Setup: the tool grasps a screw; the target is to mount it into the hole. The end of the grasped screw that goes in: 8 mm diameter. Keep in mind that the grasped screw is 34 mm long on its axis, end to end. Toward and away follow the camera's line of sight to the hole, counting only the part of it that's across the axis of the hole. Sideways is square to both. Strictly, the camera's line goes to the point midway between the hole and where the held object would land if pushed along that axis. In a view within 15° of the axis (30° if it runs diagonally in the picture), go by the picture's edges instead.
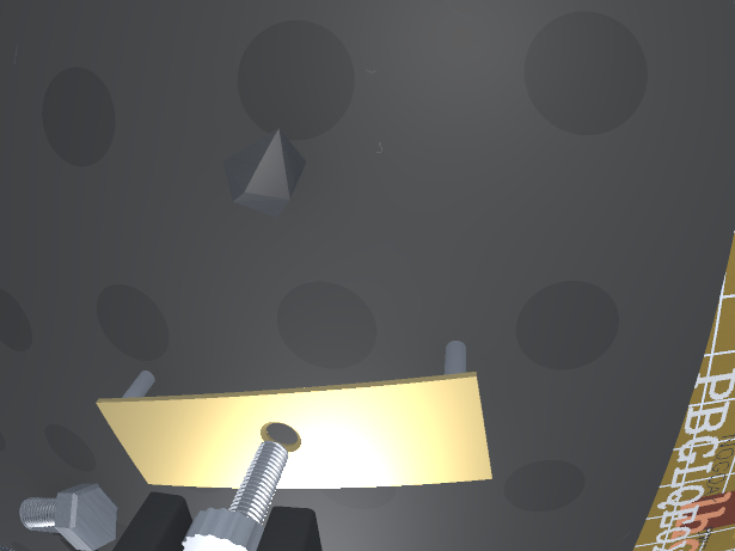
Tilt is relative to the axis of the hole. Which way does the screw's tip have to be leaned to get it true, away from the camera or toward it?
Toward
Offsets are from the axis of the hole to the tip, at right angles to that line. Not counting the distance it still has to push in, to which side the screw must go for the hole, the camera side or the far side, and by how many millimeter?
To the camera side, 1.9 mm.
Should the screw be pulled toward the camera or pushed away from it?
pulled
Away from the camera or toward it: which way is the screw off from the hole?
away
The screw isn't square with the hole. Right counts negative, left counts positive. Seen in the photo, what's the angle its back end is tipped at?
2°
